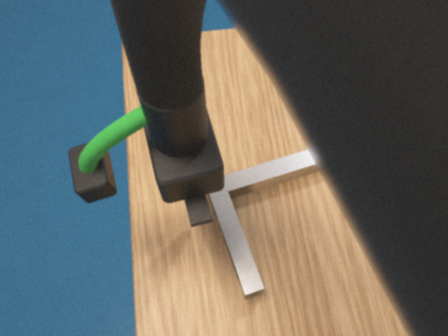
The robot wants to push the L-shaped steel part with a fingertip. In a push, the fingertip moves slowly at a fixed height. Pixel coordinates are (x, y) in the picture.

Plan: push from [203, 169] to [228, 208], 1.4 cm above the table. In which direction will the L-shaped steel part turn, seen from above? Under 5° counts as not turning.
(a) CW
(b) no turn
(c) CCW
c
